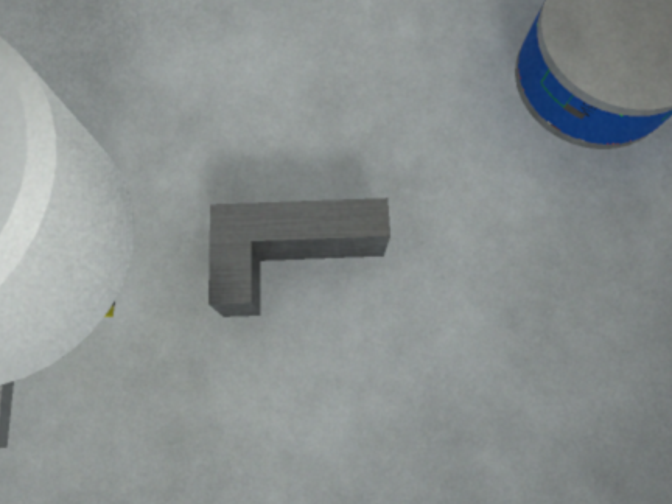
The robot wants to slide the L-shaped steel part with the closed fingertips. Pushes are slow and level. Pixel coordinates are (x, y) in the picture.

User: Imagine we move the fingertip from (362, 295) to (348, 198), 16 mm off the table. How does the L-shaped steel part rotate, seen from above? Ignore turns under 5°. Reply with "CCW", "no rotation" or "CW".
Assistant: CCW
